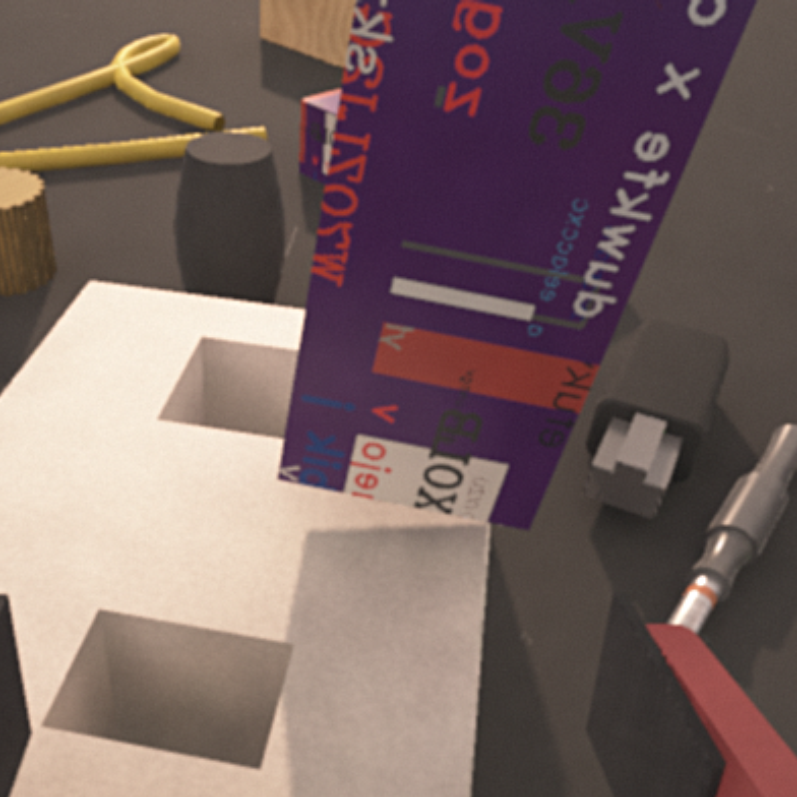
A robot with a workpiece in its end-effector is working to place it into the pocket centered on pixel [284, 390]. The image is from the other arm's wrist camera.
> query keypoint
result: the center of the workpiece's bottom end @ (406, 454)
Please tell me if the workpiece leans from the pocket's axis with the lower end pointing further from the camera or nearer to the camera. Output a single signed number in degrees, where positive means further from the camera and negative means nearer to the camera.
0
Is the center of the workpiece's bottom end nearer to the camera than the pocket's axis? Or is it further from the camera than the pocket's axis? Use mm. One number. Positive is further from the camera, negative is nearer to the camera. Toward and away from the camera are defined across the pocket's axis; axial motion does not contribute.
-20.3
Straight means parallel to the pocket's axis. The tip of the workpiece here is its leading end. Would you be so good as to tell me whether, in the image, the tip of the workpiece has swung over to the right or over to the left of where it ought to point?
It has swung 6° over to the left.
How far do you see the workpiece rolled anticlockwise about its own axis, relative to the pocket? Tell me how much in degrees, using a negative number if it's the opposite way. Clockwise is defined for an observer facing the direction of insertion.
+3
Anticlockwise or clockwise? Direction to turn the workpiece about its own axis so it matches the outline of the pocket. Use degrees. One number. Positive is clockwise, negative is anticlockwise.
+3
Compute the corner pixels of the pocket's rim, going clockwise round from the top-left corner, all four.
(201, 336), (401, 364), (381, 454), (156, 419)
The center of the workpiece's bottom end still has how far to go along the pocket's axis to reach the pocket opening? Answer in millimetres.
6.6 mm
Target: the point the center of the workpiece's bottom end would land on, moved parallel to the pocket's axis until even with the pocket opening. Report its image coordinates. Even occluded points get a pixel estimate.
(400, 497)
